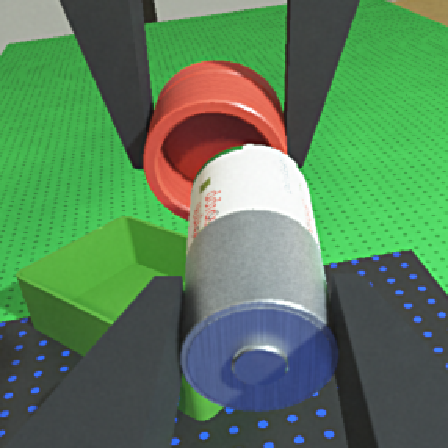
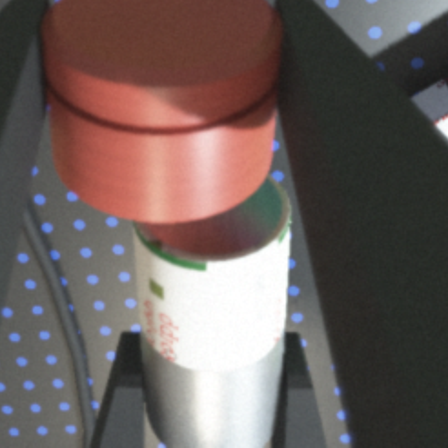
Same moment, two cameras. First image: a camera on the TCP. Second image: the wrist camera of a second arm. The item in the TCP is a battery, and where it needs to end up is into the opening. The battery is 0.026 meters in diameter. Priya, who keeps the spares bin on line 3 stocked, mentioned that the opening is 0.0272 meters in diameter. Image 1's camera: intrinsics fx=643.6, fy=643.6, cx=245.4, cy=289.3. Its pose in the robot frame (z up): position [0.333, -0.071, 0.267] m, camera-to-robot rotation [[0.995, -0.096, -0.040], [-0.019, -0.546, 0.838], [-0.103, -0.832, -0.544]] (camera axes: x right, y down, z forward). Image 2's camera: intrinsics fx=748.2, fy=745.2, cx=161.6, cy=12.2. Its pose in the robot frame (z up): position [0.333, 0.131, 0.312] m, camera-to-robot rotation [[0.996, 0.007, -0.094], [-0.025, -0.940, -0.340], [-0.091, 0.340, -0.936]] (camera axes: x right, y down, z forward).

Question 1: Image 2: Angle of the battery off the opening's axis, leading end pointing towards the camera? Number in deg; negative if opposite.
-1

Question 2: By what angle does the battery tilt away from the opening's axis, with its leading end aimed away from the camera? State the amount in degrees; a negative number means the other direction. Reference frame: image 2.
1

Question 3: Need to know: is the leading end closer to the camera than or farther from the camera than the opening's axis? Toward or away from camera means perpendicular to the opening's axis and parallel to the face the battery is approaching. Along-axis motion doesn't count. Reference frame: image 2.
Farther

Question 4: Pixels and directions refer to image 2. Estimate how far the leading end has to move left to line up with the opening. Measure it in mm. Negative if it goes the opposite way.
8.0

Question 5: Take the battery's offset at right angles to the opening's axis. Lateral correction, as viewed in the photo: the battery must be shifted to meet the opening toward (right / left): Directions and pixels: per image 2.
Left

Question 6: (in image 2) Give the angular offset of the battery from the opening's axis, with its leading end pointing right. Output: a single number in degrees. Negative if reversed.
-2

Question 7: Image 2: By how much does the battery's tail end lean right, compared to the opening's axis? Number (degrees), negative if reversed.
2
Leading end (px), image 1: x=249, y=197
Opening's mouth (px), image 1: x=215, y=168
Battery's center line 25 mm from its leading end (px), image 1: x=253, y=267
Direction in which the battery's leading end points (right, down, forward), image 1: [-0.03, -0.64, 0.76]
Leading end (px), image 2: x=210, y=202
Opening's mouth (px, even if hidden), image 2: x=162, y=146
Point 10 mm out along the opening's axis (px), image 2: x=162, y=195
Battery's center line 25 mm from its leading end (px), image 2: x=211, y=310
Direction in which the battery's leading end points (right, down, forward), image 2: [-0.03, -0.89, -0.45]
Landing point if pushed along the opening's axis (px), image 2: x=212, y=145
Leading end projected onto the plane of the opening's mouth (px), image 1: x=249, y=169

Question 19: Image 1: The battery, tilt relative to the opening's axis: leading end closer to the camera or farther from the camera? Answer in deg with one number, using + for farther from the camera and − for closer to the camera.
1
